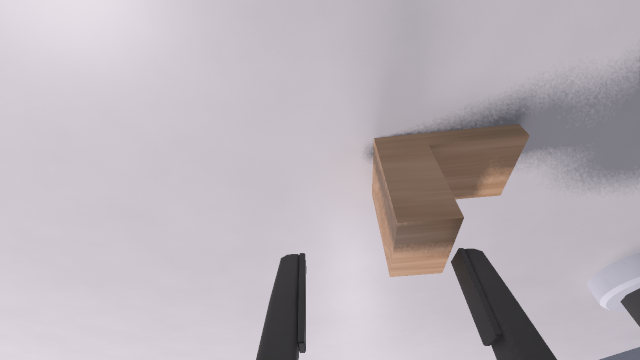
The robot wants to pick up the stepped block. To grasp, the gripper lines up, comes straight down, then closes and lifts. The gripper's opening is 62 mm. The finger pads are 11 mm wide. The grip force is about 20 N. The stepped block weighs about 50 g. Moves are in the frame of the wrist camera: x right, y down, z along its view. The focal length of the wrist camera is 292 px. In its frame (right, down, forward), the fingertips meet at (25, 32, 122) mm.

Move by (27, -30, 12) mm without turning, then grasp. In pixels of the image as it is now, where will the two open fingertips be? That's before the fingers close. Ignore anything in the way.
(366, 186) and (500, 183)

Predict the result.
It's held firmly, and lifts cleanly.

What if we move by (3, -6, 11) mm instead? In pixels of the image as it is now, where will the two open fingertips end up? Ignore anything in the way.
(314, 239) and (450, 235)

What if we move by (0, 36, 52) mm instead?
(310, 295) and (414, 292)

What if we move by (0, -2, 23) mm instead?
(308, 241) and (432, 237)

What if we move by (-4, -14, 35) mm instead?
(300, 215) and (416, 212)
